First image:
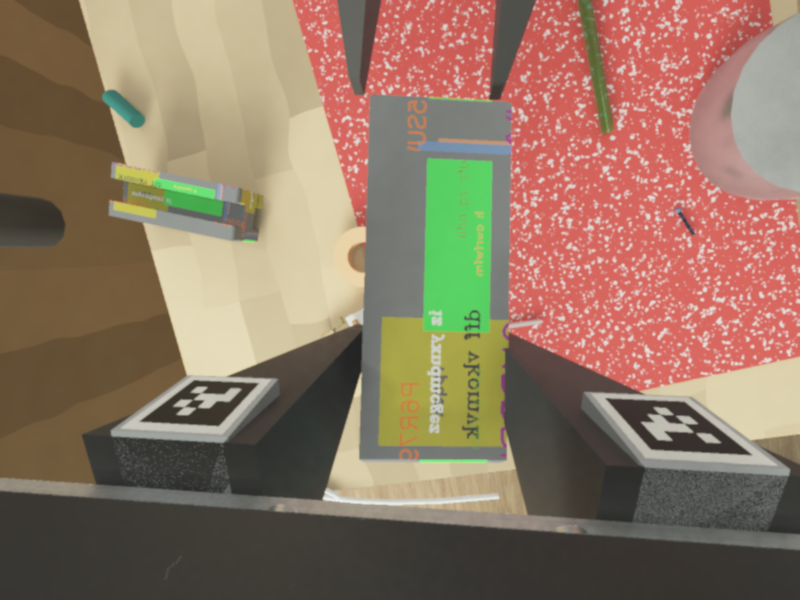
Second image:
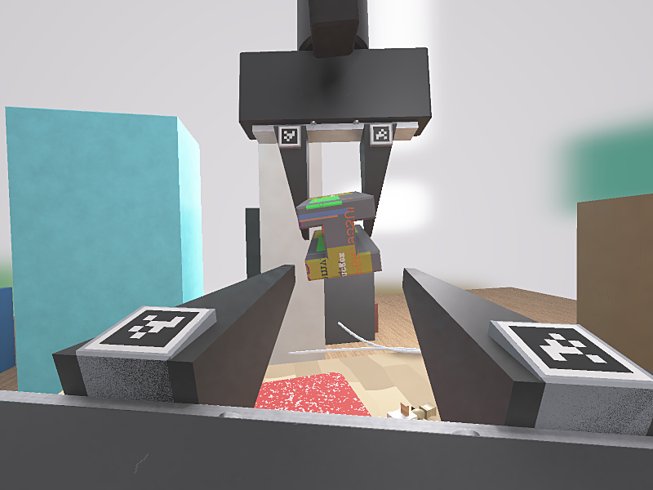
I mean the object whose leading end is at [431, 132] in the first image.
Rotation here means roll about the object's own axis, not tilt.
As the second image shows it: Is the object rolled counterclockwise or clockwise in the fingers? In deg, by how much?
7° counterclockwise
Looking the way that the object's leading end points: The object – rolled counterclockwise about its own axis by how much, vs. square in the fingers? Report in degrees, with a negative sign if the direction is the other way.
-7
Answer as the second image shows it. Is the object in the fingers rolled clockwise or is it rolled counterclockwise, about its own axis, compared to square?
counterclockwise
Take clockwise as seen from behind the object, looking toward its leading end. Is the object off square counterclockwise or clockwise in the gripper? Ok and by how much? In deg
7° clockwise
